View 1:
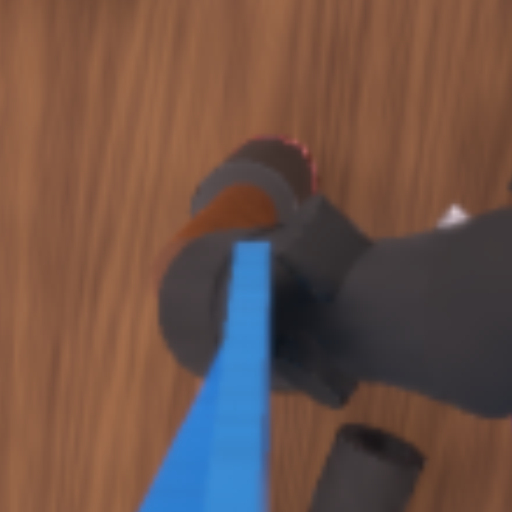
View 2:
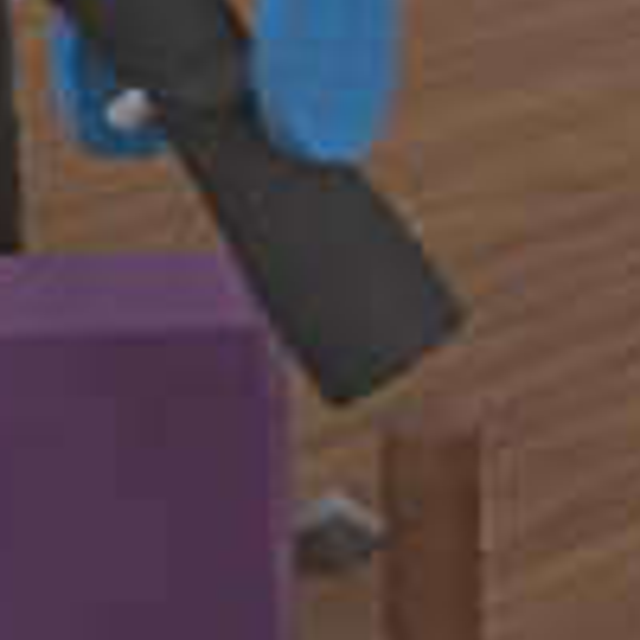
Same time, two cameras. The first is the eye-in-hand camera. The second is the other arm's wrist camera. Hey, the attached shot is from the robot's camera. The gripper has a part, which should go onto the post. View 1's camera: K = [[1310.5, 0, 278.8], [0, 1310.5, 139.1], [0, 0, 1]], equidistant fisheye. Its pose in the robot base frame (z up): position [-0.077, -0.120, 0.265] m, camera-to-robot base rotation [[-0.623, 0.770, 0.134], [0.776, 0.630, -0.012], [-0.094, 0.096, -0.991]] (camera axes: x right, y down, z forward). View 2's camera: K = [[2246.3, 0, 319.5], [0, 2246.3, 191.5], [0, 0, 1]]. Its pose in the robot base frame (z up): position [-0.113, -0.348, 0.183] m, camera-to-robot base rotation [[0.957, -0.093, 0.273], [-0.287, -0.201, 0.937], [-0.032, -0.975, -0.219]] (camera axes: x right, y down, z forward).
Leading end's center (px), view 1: (228, 307)
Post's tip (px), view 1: (193, 279)
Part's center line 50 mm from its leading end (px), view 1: (458, 311)
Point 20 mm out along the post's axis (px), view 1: (165, 315)
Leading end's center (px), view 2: (399, 363)
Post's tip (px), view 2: (429, 420)
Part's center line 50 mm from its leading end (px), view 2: (149, 3)
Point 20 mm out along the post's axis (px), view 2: (425, 248)
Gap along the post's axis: 5.4 mm
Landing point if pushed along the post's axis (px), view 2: (400, 408)
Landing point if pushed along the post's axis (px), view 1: (233, 297)

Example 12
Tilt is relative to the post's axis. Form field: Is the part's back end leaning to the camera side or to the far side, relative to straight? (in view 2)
The back end leans 9° to the far side.

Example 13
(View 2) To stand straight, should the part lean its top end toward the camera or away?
toward

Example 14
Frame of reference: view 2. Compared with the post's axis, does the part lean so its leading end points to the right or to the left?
Right

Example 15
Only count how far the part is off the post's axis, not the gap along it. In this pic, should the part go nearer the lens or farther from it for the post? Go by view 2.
Nearer

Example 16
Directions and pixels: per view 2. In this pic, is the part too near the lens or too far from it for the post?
Too far

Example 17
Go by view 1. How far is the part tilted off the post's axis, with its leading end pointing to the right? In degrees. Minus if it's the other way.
-32
